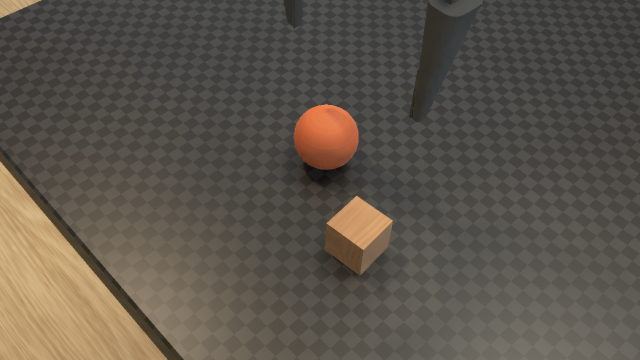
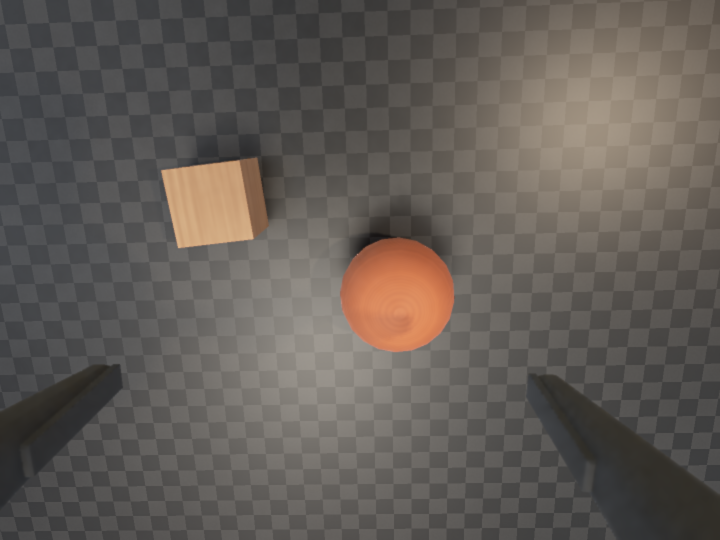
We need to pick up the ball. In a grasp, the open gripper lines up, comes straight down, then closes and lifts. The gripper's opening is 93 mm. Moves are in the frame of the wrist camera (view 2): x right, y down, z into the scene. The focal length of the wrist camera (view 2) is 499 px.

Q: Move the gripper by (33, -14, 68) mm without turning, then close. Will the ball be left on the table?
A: No.

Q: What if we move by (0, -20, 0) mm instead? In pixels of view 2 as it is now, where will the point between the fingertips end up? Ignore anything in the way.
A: (323, 291)

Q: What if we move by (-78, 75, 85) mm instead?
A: (144, 521)
